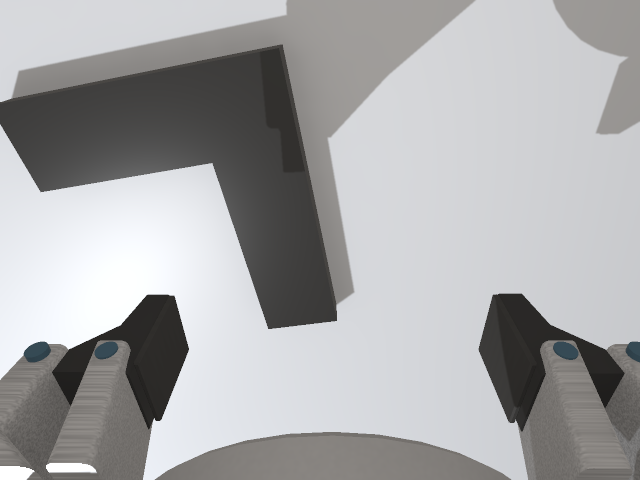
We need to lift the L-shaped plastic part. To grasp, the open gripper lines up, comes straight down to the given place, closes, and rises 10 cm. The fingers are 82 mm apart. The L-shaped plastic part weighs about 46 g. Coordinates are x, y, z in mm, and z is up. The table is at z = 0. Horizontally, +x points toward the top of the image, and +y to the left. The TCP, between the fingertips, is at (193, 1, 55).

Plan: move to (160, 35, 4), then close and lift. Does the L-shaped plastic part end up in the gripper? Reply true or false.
true

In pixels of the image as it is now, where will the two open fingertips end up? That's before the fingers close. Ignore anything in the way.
(153, 297) and (345, 296)

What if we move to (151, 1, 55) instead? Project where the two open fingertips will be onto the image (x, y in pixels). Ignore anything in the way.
(205, 418) and (456, 420)

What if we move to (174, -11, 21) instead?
(252, 296) and (476, 296)

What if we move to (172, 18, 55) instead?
(138, 373) and (410, 374)

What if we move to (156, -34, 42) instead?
(310, 376) and (549, 377)
